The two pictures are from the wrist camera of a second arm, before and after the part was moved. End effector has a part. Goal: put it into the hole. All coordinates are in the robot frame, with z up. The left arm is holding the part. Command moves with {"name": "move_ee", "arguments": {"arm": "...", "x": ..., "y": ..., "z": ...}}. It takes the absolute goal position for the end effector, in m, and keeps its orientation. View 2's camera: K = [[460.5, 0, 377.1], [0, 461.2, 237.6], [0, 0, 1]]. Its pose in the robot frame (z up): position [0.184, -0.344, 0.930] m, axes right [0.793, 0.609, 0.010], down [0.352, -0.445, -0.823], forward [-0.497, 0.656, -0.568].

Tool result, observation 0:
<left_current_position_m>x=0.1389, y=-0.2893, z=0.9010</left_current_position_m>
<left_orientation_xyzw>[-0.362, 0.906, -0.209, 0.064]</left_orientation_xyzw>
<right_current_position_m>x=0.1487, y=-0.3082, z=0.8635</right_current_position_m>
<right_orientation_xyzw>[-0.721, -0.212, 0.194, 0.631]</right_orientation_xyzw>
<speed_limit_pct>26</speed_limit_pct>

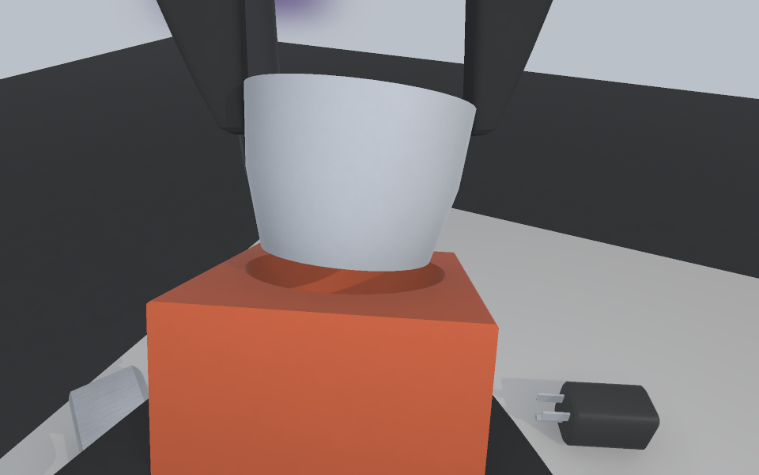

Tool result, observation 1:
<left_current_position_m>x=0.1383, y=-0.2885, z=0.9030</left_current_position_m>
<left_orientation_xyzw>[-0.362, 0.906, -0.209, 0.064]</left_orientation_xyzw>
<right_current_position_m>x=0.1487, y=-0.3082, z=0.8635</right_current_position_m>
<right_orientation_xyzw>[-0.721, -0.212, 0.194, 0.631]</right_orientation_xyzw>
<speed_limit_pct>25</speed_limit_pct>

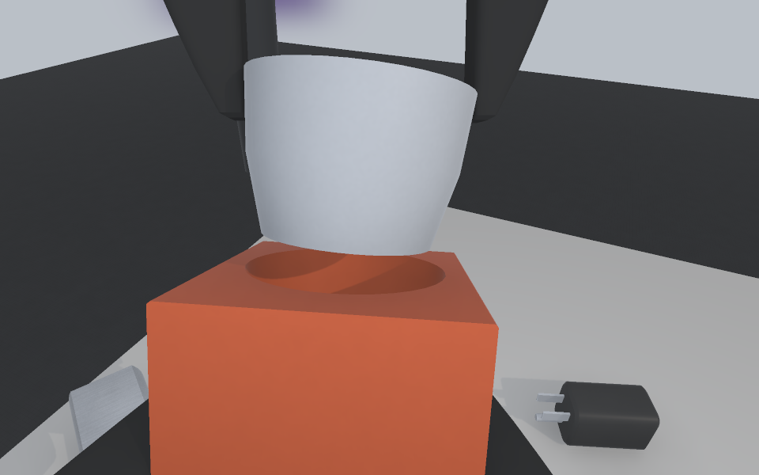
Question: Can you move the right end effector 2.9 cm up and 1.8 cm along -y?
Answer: {"name": "move_ee", "arguments": {"arm": "right", "x": 0.1487, "y": -0.3262, "z": 0.8925}}
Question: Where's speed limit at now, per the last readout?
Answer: 25%
